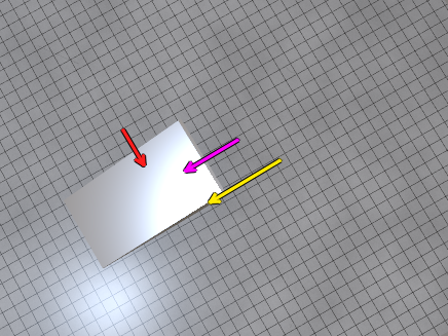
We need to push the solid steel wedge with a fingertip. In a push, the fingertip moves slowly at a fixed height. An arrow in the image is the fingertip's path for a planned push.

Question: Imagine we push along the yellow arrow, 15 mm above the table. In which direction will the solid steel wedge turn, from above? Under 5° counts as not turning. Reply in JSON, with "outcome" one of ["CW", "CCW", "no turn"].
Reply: {"outcome": "CW"}

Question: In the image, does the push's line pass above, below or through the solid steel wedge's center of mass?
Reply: Below it

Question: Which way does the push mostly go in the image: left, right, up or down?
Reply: left

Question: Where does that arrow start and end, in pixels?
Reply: From (279, 160) to (210, 202)
